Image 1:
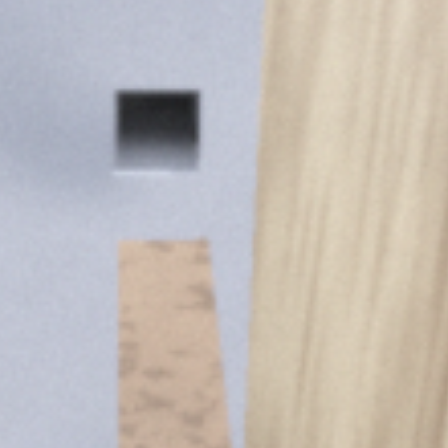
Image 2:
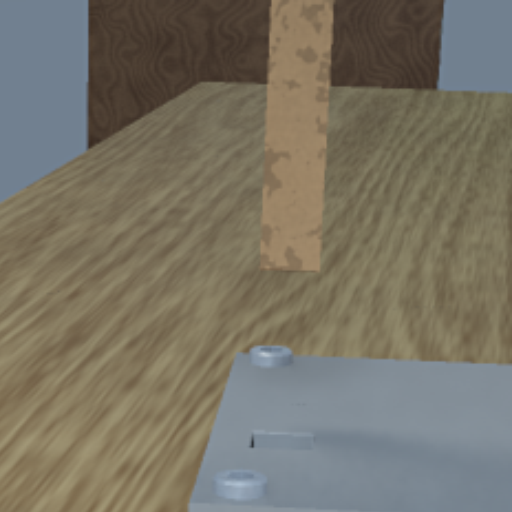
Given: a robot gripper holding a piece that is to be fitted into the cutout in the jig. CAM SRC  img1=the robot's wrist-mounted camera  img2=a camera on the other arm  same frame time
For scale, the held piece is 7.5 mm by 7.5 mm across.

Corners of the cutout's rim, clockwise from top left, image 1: (115, 91), (200, 92), (197, 173), (114, 172)
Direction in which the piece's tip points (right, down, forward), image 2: [-0.02, 0.93, 0.36]
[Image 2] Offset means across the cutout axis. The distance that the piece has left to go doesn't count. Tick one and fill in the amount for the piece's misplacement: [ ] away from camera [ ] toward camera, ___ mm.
Away from camera, 5.8 mm
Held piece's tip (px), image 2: (290, 266)
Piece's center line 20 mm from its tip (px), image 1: (169, 383)
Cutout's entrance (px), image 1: (157, 132)
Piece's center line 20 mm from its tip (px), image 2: (297, 104)
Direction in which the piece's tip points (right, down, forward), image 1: [0.00, -0.48, 0.88]
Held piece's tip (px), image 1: (163, 280)
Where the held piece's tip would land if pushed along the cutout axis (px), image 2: (282, 429)
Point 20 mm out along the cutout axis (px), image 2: (289, 284)
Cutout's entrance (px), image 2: (282, 440)
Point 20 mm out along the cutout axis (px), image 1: (161, 210)
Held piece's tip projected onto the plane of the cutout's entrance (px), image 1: (158, 192)
